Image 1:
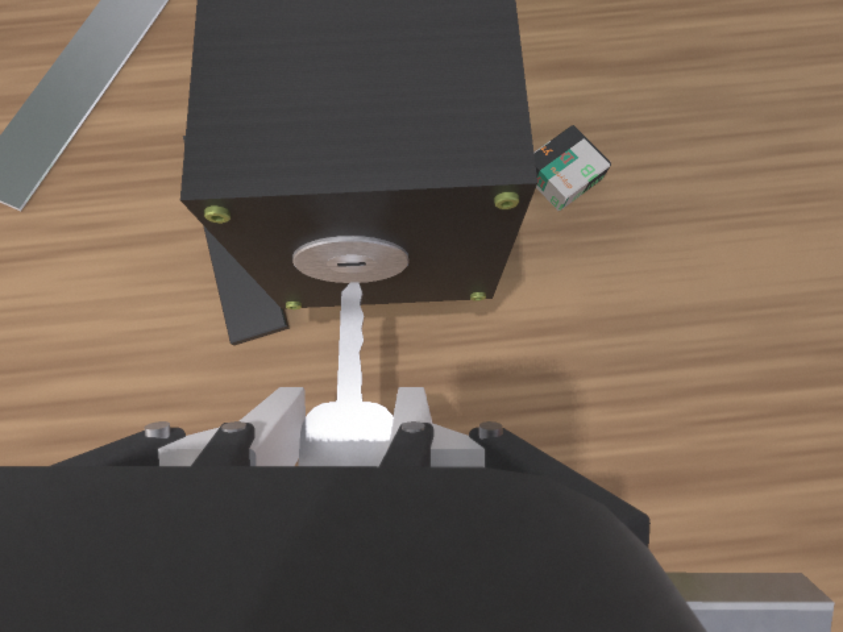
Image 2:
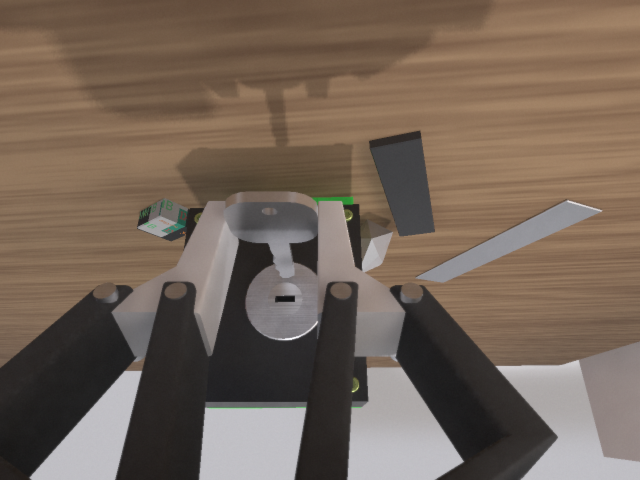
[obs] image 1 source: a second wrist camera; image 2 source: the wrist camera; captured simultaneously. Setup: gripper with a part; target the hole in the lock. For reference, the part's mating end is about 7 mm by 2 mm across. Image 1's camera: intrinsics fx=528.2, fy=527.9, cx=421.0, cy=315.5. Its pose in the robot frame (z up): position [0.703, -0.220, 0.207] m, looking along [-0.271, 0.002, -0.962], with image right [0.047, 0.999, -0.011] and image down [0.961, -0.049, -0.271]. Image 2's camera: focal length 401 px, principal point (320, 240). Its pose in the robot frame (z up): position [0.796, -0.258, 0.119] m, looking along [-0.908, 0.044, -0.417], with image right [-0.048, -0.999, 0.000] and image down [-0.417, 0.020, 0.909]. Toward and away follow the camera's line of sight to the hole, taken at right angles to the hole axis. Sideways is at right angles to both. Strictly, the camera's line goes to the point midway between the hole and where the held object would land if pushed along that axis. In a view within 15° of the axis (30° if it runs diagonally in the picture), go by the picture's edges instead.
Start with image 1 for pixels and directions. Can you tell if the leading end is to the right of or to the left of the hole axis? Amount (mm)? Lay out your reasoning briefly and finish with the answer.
Leading end at (355, 283), hole at (351, 264)
Gap along the axis ≈ 2.4 mm
Pushed straight in, it lands at (355, 275)
Its miss has a component of 3.2 px to the right
Scale that way ≈ 3.68 px/mm
Offset = 3.2 / 3.68 = 0.9 mm
So: 0.9 mm right
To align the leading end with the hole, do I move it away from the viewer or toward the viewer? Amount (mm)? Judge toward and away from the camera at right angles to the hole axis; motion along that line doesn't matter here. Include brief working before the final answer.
Image 1: leading end at (355, 283), hole at (351, 264)
Image 2: leading end at (285, 275), hole at (285, 298)
Let g be the gap along the axis, d the offset away from image 1's camera, and s the offset to the right in image 1
s ≈ 0.9 mm
In image 1 it looks 5.3 mm out along the axis: 0.93 g + 0.37 d = 5.3
In image 2 it looks 8.0 mm out along the axis: 0.31 g + 0.8 d + 0.51 s = 8.0
Solving: g = 2.3 mm, d = 8.5 mm
So: 8.5 mm toward
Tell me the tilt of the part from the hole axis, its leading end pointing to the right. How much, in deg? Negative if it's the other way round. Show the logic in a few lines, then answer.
Leading end at (355, 283)
30 mm back along its center line: (351, 390)
If it were straight, that would be at (356, 390)
The difference has a component of 5.5 px to the left
At about 3.81 px/mm, that's 5.5 / 3.81 = 1.4 mm
Its tail end leans asin(1.4 / 30) = 3° that way, so its leading end points to the right
So: 3
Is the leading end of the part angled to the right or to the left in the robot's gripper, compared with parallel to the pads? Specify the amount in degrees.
0°
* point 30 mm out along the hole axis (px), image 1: (353, 376)
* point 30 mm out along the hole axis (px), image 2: (272, 271)
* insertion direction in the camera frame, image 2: [0.05, 0.42, 0.91]
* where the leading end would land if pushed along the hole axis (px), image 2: (286, 277)
